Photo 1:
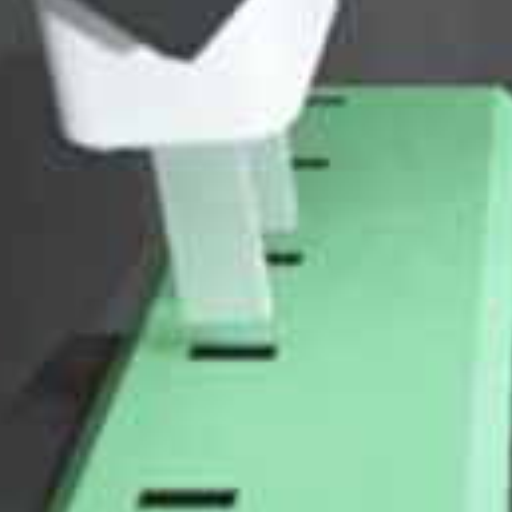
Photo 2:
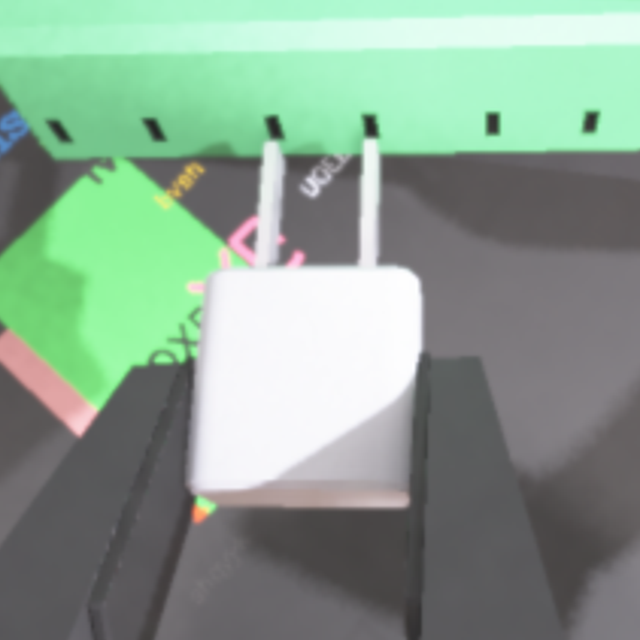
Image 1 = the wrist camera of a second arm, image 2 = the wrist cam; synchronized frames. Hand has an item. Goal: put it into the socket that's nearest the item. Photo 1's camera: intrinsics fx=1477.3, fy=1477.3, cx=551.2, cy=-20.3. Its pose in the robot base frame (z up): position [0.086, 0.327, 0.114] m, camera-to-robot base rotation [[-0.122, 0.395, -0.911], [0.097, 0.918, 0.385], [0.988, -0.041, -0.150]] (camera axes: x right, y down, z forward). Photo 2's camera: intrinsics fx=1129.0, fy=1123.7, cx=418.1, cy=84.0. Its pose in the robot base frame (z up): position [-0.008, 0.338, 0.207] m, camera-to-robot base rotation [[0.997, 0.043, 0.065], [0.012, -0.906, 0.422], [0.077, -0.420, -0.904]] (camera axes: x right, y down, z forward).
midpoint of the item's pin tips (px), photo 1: (245, 272)
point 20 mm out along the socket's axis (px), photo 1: (227, 86)
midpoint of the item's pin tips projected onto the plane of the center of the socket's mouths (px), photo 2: (324, 127)
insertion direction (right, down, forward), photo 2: [0.00, -0.86, 0.51]
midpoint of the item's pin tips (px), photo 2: (323, 148)
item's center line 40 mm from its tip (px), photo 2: (306, 469)
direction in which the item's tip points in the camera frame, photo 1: [0.06, 0.92, 0.39]
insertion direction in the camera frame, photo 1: [0.00, 0.92, 0.40]
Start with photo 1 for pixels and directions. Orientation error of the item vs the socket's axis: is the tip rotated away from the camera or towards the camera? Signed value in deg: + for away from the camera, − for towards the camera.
-1.4
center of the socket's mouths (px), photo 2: (322, 127)
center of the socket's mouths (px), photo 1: (249, 303)
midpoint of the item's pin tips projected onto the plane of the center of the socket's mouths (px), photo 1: (248, 305)
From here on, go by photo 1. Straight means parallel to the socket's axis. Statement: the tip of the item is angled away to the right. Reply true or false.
true
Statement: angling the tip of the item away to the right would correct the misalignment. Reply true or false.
false
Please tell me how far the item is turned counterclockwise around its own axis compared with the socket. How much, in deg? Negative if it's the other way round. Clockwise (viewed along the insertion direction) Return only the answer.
-0.4
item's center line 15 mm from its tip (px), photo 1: (217, 108)
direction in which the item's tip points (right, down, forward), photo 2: [0.01, -0.89, 0.46]
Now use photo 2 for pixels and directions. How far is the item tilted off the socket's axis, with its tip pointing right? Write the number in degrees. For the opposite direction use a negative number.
0.1
